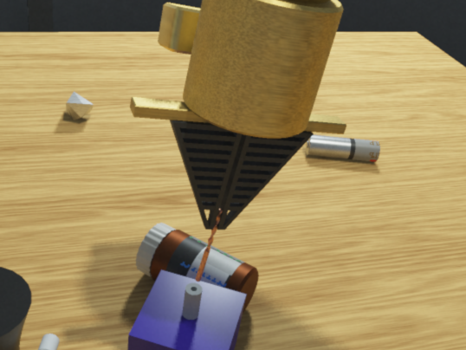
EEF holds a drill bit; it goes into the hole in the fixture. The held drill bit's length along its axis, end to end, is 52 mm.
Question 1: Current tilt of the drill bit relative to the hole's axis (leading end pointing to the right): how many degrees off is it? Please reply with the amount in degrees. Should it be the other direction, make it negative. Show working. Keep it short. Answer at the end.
Leading end at (197, 280)
50 mm back along its center line: (219, 212)
If it were straight, that would be at (207, 211)
The difference has a component of 11.8 px to the right
At about 1.9 px/mm, that's 11.8 / 1.9 = 6.2 mm
Its rear end leans asin(6.2 / 50) = 7° that way, so its leading end points to the left
Final answer: -7

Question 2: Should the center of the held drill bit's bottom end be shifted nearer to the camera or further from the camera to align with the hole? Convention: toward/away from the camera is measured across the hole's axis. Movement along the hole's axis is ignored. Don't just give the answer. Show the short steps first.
Leading end at (197, 280), hole at (193, 288)
Gap along the axis ≈ 5.5 mm
Pushed straight in, it lands at (196, 287)
Its miss has a component of 2.1 px further from the camera
Scale that way ≈ 1.26 px/mm
Offset = 2.1 / 1.26 = 1.7 mm
Final answer: Nearer
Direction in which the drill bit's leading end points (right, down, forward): [-0.23, 0.82, 0.53]
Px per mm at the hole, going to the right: 1.7
